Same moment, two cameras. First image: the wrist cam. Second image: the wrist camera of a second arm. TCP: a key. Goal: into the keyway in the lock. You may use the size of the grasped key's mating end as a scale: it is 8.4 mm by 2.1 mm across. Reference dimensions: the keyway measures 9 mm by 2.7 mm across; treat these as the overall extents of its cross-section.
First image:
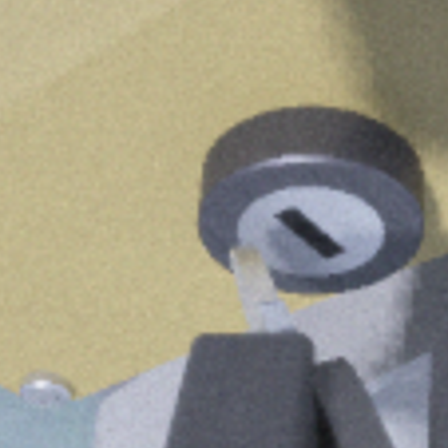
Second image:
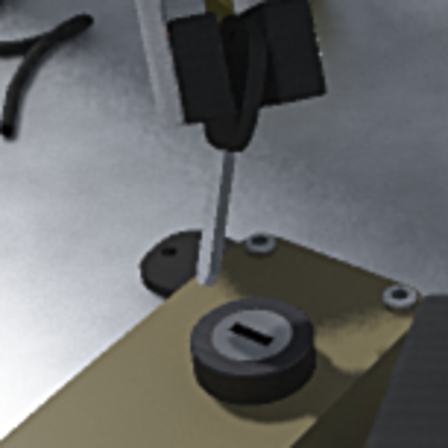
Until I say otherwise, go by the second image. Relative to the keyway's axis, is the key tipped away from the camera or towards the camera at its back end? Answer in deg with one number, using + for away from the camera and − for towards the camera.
22
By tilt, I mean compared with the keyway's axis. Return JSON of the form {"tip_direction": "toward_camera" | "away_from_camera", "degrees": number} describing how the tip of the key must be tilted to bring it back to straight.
{"tip_direction": "away_from_camera", "degrees": 22}
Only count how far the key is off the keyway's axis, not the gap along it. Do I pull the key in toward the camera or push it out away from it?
Pull it in toward the camera, 6 mm.
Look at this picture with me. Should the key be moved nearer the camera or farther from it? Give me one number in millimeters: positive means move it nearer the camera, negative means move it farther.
+6 mm
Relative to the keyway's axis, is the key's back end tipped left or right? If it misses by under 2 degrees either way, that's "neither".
Right
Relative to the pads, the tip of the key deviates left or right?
Left
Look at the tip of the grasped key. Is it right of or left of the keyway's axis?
Left
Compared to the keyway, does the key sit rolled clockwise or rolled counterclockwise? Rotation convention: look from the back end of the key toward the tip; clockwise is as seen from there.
Clockwise
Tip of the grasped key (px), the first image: [242, 257]
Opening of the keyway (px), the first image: [310, 233]
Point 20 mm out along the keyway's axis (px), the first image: [305, 409]
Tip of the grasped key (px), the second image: [205, 284]
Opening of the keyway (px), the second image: [251, 334]
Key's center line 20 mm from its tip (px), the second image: [219, 172]
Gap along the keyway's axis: 0.8 cm
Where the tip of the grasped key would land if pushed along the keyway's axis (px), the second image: [210, 320]
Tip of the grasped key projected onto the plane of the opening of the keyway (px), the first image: [247, 188]
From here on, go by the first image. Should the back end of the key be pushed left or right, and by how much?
Left, 16°
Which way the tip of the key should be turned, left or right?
It should be turned to the right.
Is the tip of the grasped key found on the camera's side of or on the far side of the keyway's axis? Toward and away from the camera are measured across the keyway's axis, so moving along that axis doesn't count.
Camera's side
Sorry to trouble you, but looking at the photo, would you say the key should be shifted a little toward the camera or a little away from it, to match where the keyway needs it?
away
